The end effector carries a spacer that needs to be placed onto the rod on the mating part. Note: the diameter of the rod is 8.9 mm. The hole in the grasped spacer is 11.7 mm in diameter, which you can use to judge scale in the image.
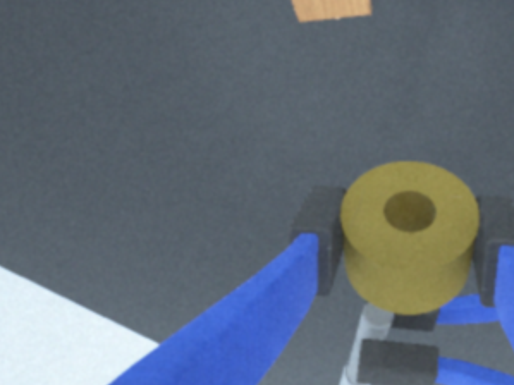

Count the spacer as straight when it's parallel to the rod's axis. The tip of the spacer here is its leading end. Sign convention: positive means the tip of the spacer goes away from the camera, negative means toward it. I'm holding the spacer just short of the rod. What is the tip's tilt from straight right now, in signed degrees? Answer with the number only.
-4

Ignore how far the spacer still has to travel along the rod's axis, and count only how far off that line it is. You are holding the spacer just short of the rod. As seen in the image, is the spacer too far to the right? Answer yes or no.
Yes

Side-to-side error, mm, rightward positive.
2 mm

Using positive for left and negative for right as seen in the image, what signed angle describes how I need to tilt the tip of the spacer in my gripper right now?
9°

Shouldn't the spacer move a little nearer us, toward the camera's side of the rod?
Yes

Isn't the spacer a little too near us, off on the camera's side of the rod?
No

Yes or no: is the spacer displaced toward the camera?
No
